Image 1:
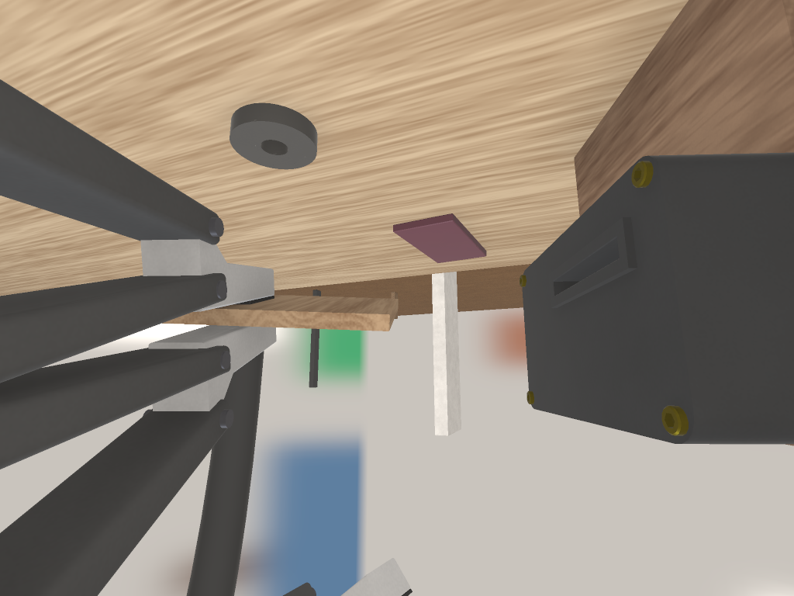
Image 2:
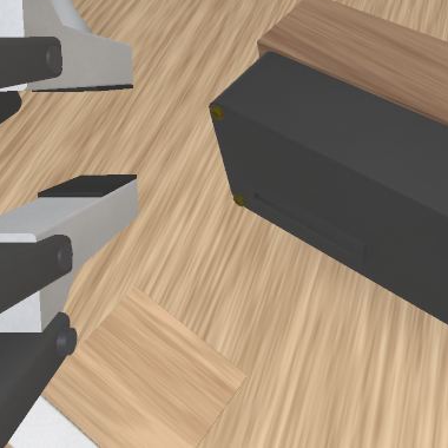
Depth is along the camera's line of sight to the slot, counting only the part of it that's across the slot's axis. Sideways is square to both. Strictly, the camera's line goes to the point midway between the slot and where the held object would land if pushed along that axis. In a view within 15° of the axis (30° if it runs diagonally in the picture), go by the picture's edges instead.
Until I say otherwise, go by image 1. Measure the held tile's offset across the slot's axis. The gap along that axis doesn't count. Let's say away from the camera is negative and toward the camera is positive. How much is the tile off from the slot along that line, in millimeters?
+5.0 mm

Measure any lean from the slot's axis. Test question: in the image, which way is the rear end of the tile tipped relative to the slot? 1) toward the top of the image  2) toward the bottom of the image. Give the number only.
1

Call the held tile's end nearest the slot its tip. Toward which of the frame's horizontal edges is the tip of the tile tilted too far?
Toward the bottom edge

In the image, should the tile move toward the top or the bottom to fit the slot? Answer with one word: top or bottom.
top

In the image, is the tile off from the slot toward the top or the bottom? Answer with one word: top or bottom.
bottom

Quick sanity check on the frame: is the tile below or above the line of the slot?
Below
